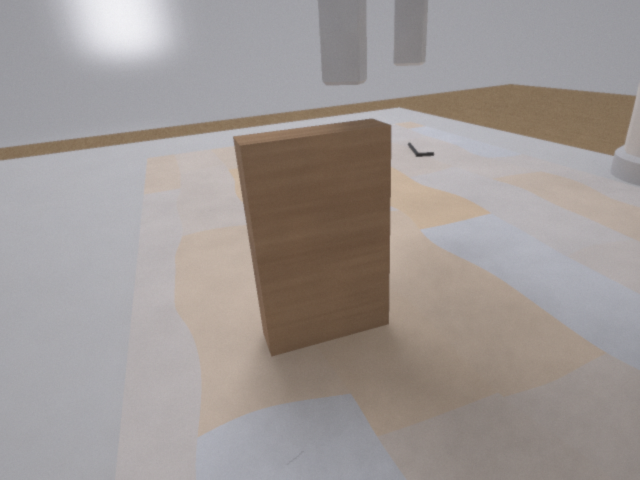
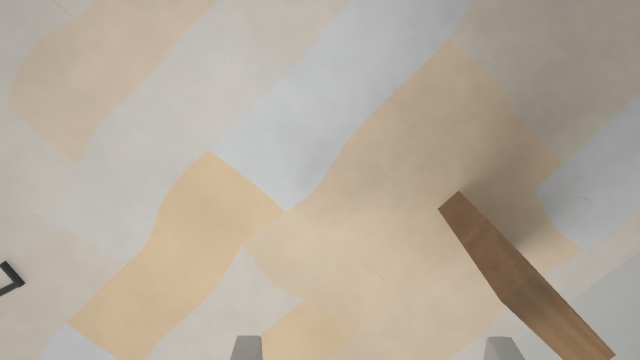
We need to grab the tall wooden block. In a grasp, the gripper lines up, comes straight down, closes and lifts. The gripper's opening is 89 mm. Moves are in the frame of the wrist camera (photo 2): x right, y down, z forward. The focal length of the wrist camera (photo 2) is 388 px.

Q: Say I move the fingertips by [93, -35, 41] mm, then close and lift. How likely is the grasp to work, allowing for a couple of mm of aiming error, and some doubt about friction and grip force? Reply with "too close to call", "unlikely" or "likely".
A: likely
